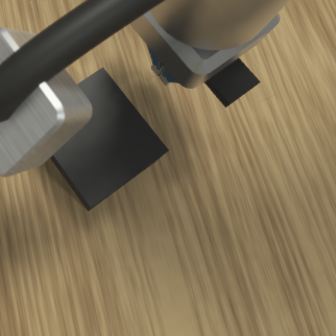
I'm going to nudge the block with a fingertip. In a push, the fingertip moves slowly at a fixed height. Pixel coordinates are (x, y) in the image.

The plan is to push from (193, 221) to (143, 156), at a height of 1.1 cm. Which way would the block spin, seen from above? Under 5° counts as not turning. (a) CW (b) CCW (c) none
b
